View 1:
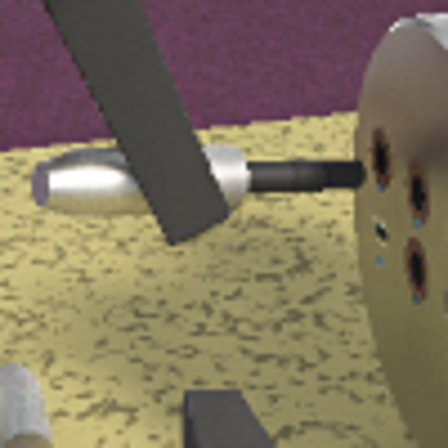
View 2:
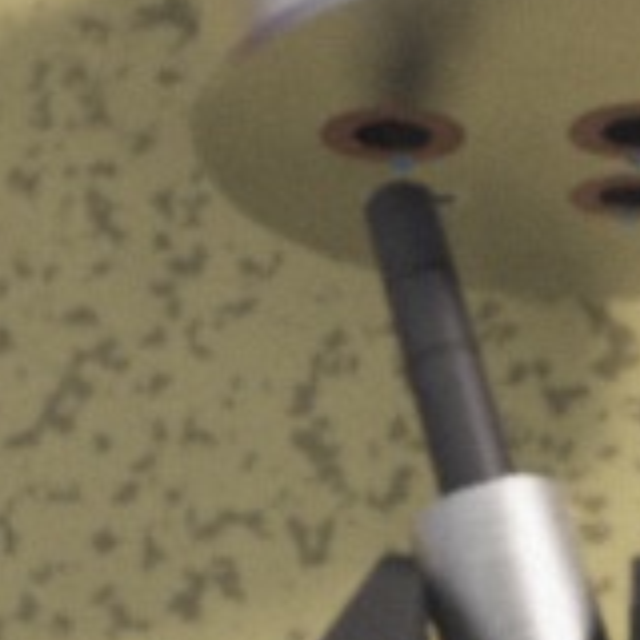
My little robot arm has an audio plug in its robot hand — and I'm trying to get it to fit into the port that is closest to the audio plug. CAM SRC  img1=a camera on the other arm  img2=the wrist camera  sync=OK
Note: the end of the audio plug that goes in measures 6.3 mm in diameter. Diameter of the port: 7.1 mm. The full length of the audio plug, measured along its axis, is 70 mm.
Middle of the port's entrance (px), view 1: (381, 158)
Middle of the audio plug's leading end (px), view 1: (359, 174)
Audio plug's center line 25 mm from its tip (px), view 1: (253, 177)
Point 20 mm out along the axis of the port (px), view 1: (283, 170)
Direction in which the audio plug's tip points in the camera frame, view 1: [0.90, -0.07, 0.43]
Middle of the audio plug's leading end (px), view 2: (396, 194)
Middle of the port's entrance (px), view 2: (392, 135)
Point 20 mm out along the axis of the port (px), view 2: (386, 360)
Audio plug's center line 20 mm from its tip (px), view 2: (453, 397)
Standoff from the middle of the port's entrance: 4.4 mm
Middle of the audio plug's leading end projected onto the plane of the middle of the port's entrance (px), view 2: (397, 148)
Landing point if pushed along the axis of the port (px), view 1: (381, 171)

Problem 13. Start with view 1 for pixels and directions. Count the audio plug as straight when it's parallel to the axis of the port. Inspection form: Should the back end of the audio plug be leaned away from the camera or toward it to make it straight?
The back end should be leaned 19° away from the camera.

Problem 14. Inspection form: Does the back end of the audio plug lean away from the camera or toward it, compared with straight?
The back end leans 19° toward the camera.

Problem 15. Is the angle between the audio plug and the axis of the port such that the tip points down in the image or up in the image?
Down

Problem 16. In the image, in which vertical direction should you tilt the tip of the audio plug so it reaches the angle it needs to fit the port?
Up

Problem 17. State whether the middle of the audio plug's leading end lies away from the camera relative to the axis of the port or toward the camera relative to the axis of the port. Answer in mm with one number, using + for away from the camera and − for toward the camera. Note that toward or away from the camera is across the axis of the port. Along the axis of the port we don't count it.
0.9

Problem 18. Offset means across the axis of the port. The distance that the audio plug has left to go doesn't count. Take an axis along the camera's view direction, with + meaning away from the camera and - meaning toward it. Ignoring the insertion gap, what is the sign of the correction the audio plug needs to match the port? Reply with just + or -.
-

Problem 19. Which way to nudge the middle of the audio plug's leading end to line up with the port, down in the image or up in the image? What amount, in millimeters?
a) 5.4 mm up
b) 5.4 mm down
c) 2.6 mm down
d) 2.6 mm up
d

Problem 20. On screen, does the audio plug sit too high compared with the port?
No
